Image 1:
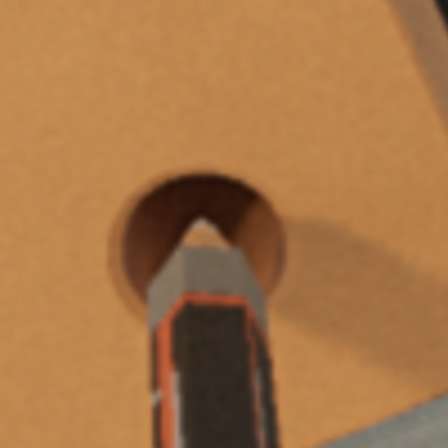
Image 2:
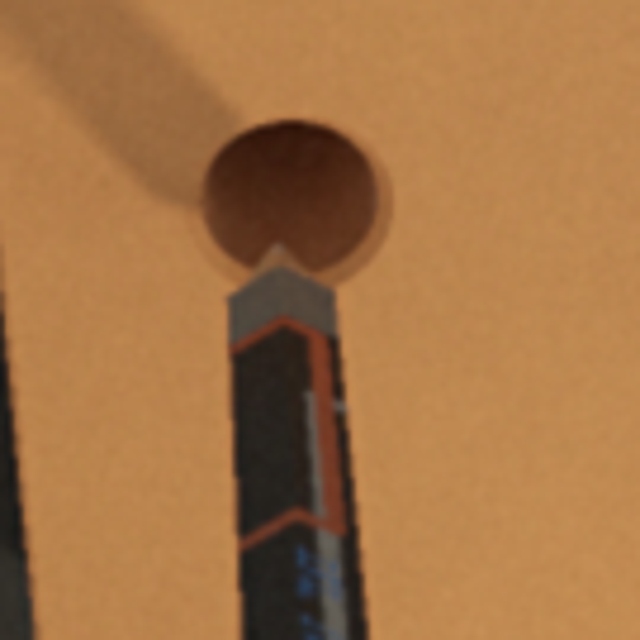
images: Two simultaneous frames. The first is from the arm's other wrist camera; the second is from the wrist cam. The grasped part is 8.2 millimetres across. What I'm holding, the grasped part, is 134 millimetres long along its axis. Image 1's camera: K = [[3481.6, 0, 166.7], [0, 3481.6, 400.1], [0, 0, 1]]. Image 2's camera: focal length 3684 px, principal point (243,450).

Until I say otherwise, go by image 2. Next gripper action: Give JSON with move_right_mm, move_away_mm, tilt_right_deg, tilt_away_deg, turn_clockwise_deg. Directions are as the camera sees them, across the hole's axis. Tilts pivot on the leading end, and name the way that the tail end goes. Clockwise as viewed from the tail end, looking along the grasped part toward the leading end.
{"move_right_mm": 1.0, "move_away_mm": -2.6, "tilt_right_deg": 0, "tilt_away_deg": 4, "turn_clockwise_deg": 0}
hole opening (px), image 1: (203,255)
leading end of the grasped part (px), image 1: (201,225)
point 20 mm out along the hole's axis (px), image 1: (205,370)
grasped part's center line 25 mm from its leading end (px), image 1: (213,393)
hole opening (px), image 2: (290,206)
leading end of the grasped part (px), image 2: (277,250)
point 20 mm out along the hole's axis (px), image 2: (300,363)
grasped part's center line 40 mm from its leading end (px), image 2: (298,552)
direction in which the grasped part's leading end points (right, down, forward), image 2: [-0.02, -0.48, 0.88]
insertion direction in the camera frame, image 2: [-0.02, -0.54, 0.84]
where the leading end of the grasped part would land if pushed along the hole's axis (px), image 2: (276,241)
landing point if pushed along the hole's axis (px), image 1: (201,219)
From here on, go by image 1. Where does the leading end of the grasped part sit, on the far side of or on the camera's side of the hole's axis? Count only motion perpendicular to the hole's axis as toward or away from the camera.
camera's side
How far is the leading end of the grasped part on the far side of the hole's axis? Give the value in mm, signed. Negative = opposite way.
-2.8
